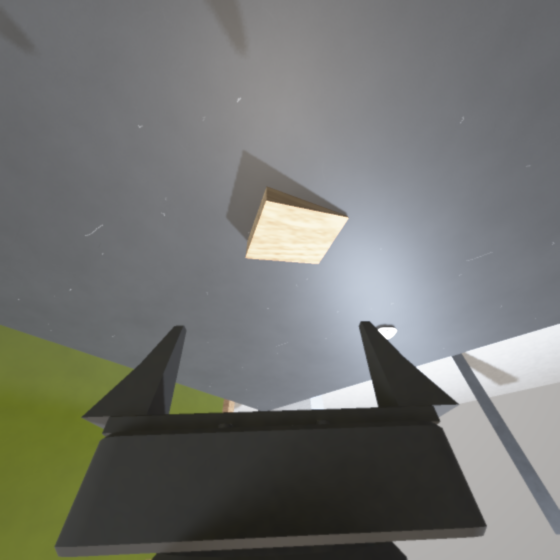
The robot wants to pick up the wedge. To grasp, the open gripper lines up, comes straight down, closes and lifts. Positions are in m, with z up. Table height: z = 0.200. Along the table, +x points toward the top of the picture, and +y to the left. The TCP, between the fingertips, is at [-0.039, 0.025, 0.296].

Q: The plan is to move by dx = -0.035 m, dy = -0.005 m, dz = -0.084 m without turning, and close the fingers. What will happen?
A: The fingers miss it, and close on air.
